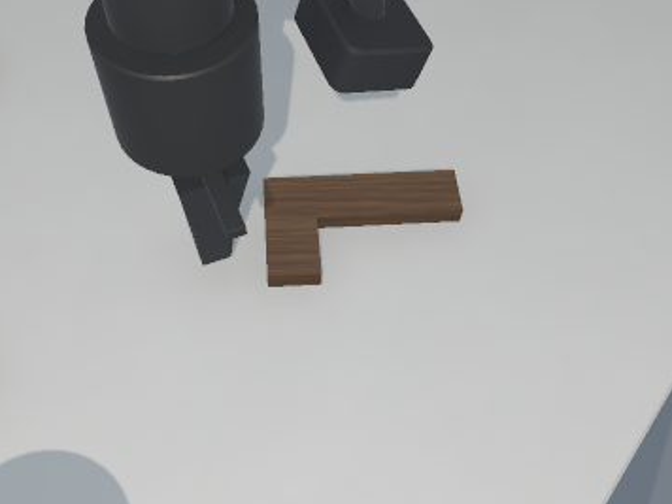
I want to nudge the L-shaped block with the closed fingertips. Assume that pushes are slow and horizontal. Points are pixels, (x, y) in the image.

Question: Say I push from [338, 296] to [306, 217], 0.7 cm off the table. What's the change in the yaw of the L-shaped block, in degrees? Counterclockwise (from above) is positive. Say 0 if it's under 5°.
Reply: -29

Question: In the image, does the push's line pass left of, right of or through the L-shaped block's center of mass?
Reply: Left of it

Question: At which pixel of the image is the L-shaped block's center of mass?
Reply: [344, 212]

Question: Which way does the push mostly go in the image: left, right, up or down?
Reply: up
